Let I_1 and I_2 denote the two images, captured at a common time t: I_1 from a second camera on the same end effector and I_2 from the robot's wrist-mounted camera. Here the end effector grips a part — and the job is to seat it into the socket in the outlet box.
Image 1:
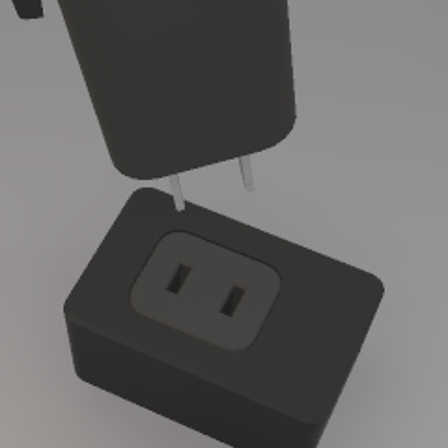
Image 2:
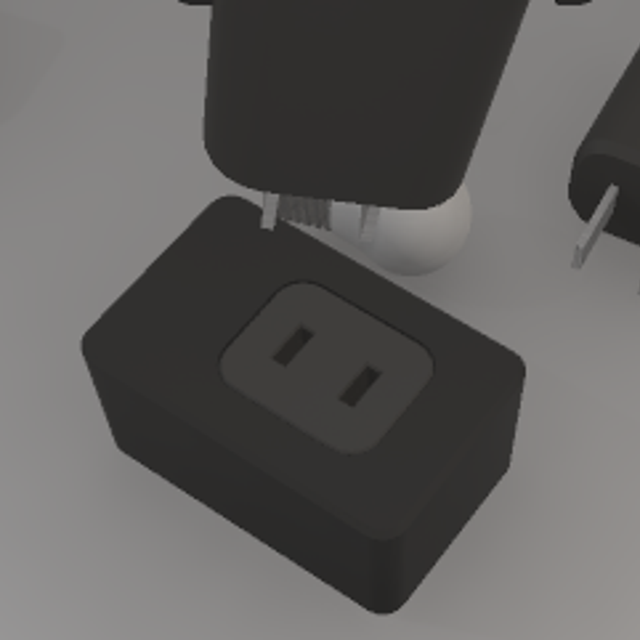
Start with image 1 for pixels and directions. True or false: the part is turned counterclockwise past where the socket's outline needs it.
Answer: True

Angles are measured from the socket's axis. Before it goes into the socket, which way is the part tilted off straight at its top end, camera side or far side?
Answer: Far side

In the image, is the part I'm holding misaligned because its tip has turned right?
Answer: Yes
